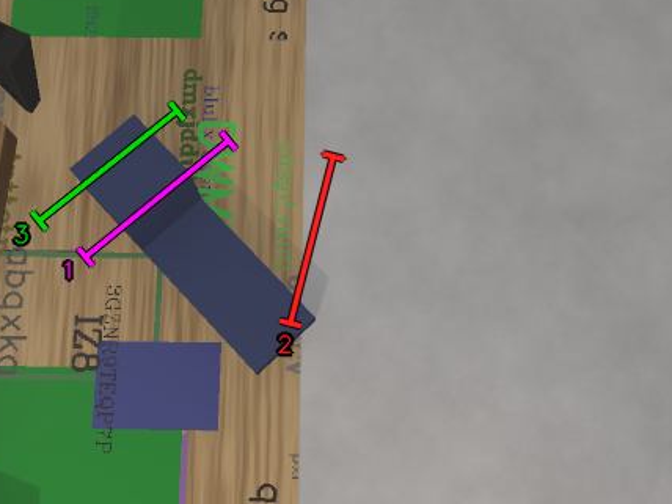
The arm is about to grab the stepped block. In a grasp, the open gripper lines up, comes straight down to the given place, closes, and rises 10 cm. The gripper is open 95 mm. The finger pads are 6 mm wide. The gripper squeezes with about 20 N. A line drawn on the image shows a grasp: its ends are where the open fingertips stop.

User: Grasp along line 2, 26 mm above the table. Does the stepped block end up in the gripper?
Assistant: No.
